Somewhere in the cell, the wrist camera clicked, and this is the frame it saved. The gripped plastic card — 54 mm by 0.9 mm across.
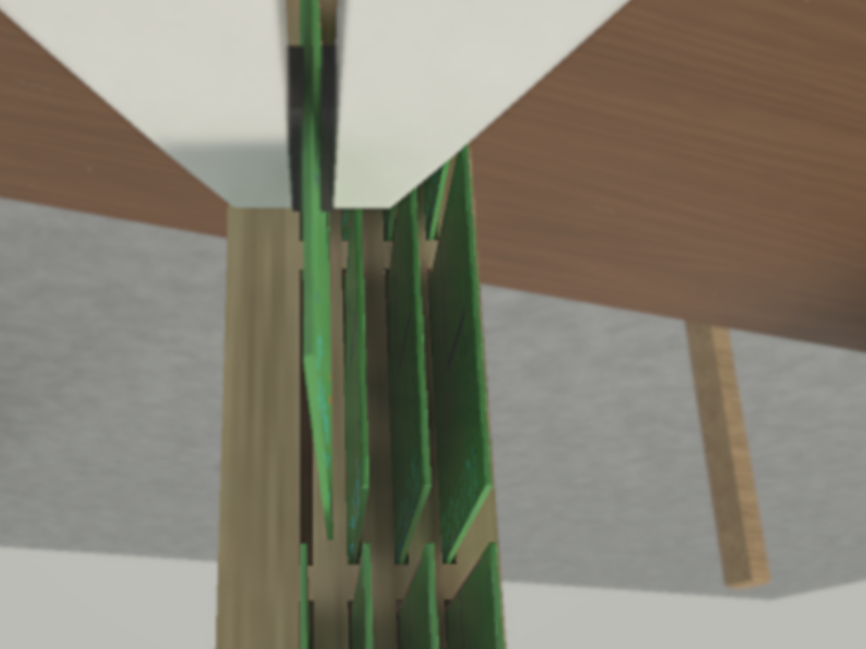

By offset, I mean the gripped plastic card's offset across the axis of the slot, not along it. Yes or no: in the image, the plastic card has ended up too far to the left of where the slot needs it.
No
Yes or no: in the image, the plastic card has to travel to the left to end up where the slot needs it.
Yes
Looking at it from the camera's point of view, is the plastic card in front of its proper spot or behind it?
front
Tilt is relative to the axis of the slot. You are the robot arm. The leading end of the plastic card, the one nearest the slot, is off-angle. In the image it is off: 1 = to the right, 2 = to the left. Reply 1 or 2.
1
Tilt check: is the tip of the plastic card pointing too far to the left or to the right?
right
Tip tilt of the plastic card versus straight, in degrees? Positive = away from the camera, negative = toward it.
+2°
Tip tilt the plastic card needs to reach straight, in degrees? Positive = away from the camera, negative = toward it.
-2°
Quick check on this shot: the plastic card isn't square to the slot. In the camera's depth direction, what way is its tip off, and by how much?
Away from the camera, 2°
